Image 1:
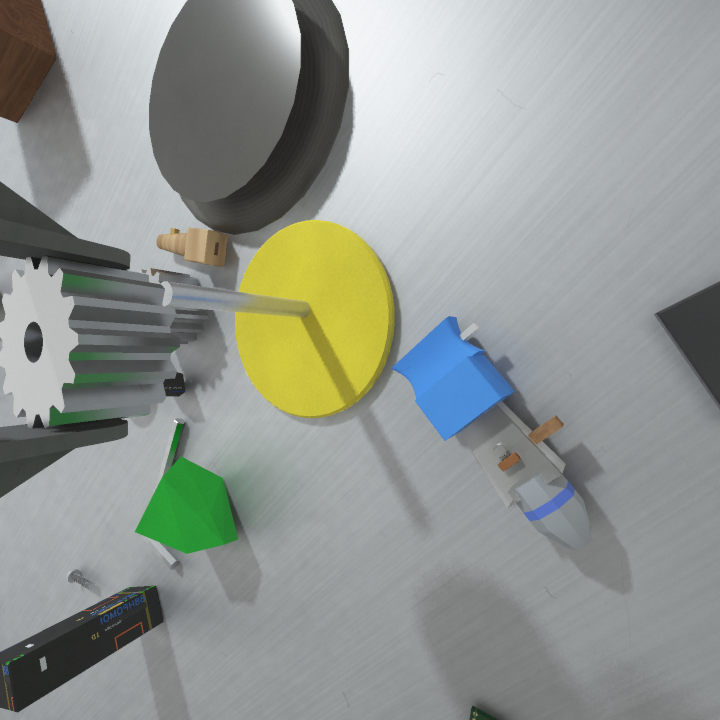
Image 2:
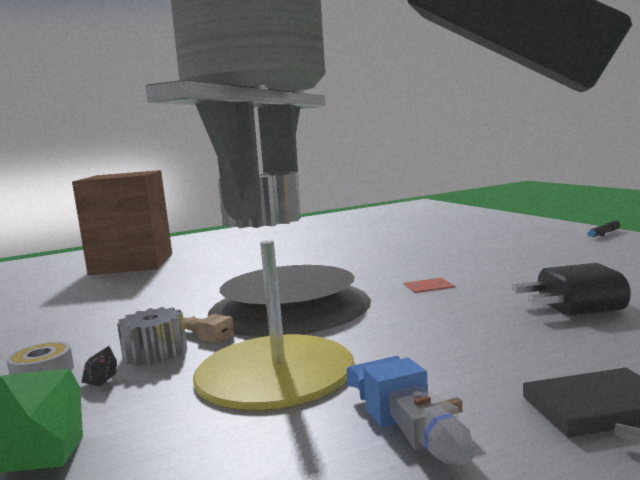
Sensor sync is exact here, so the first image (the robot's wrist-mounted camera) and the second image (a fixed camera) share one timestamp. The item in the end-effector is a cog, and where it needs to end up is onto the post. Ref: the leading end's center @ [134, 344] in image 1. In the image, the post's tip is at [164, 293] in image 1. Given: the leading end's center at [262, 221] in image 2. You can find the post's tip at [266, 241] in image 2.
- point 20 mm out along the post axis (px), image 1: [85, 284]
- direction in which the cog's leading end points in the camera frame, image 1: [0.51, 0.00, 0.86]
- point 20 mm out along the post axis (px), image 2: [262, 199]
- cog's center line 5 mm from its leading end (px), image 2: [261, 210]
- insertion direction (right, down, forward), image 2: [0.08, 0.98, 0.20]
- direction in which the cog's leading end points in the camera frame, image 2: [0.07, 0.98, 0.18]
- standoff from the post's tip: 12 mm
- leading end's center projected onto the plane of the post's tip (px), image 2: [264, 248]
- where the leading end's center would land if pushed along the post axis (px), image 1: [179, 344]
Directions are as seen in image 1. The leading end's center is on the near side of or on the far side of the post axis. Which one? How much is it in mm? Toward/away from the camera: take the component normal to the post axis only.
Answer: 7 mm to the near side
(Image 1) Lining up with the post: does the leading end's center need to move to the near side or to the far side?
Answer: far side
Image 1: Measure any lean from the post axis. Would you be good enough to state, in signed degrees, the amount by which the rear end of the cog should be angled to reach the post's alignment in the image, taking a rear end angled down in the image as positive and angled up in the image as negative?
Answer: +1.6°
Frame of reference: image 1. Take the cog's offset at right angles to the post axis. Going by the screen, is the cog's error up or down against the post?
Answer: The error is down on the screen.
